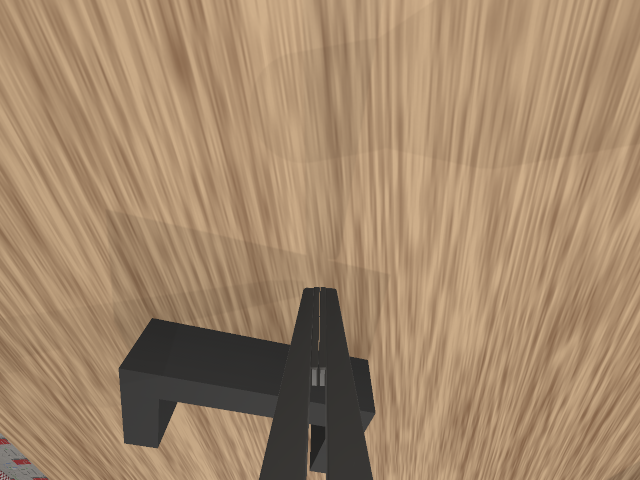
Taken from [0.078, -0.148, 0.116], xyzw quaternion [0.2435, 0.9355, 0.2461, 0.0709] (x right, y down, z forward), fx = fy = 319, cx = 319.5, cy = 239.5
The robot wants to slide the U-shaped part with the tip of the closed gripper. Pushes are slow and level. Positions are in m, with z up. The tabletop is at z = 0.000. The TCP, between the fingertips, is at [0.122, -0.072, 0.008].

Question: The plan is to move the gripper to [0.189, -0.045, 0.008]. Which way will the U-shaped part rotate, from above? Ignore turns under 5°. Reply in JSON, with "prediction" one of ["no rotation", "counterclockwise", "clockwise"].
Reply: {"prediction": "counterclockwise"}

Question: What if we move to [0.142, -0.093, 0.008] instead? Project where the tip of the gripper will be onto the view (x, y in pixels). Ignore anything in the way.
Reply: [254, 277]

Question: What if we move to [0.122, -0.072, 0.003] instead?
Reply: [320, 286]

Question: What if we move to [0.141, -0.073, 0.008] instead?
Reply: [281, 308]
